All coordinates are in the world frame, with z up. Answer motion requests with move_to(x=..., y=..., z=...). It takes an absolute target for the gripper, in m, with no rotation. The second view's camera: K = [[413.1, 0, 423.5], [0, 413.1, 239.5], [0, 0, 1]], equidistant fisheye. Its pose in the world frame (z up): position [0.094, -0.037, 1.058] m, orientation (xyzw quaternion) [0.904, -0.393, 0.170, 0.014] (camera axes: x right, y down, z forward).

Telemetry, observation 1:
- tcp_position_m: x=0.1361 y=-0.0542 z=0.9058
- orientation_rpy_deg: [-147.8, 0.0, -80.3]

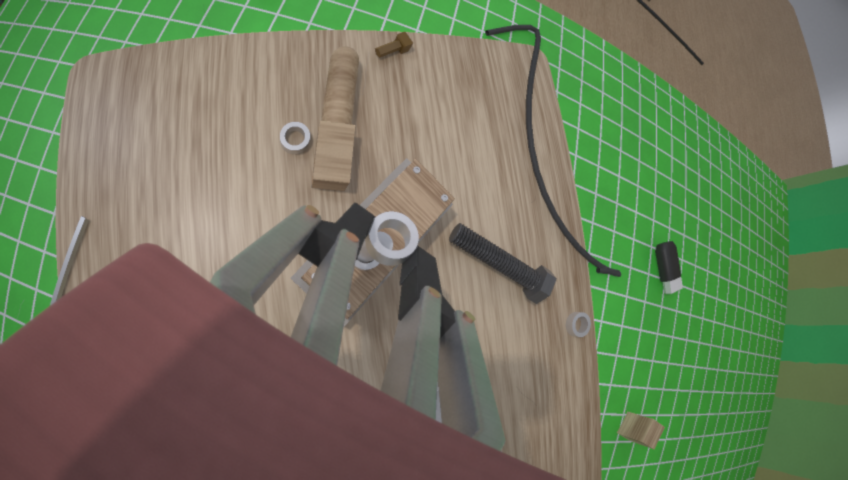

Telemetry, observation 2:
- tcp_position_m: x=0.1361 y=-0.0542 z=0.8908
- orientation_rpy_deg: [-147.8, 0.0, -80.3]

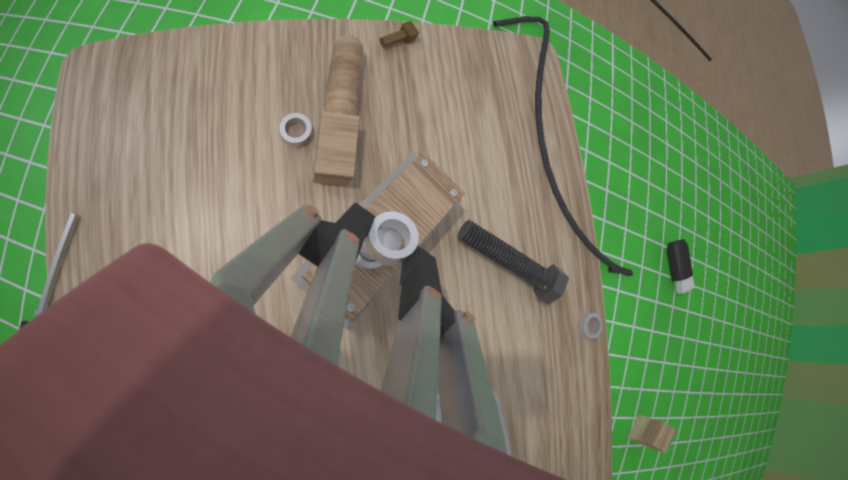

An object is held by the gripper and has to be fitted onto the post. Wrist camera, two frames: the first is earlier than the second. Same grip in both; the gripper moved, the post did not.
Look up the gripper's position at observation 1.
x=0.1361 y=-0.0542 z=0.9058

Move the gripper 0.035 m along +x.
move_to(x=0.1711, y=-0.0542, z=0.8908)

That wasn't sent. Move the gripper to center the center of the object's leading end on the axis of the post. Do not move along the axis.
move_to(x=0.1378, y=-0.0539, z=0.8908)
